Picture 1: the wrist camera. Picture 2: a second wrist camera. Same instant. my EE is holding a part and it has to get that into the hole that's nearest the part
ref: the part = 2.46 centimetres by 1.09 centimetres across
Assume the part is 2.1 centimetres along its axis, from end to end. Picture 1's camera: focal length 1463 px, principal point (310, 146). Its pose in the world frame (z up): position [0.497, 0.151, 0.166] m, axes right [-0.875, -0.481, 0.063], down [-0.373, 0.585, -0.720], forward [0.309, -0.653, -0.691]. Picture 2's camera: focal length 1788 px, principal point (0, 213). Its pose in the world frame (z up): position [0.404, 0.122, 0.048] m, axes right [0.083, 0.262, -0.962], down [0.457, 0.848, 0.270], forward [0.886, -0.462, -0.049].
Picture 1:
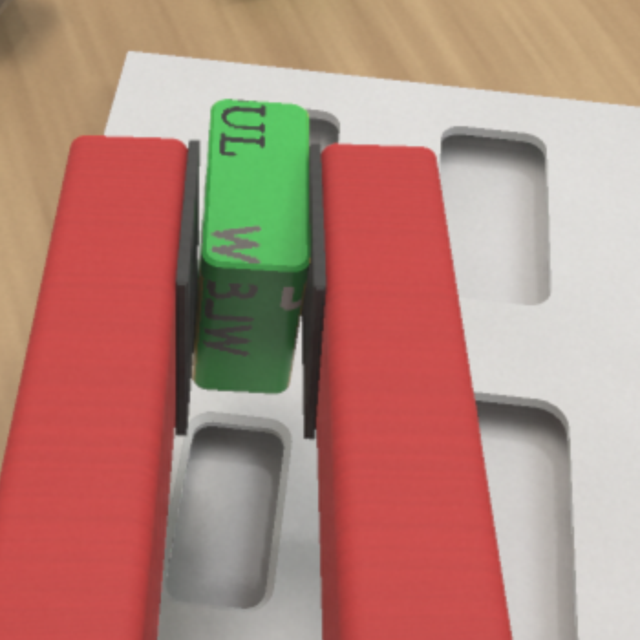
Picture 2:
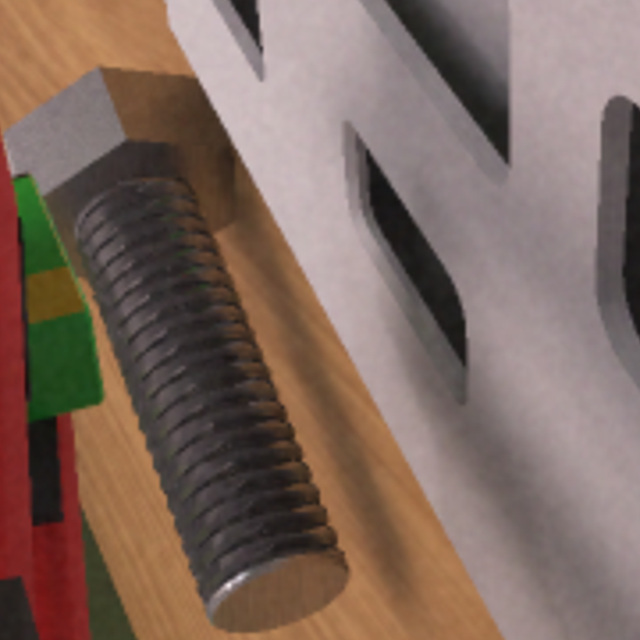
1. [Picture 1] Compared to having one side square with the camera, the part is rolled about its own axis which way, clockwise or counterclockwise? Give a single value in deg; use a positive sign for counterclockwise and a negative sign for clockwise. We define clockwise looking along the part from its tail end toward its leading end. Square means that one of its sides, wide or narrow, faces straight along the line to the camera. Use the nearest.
+3.8

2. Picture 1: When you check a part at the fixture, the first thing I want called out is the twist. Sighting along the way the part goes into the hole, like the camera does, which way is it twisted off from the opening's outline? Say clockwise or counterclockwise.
counterclockwise

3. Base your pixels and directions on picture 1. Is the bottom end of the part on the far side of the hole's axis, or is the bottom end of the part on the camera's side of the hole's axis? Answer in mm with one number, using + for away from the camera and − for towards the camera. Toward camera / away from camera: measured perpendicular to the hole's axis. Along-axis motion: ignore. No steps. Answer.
+8.7

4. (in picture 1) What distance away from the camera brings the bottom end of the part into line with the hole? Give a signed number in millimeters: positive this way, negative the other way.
-8.7

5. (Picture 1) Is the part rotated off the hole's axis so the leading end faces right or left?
left

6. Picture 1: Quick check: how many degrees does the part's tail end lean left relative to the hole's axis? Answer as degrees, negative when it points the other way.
-2.6
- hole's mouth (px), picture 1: (227, 506)
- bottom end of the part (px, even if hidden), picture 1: (243, 306)
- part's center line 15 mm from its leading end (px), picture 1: (253, 217)
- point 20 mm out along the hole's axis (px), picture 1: (231, 410)
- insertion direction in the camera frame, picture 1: [-0.06, 0.72, 0.69]
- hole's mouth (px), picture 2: (401, 257)
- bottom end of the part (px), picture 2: (67, 282)
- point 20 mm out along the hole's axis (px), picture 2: (180, 320)
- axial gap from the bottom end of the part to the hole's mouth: 28.0 mm
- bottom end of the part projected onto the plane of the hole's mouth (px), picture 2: (364, 197)
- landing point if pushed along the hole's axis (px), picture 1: (236, 447)

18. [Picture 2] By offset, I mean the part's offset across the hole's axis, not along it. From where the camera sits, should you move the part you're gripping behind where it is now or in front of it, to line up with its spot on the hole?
In front

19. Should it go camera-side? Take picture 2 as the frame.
Yes.
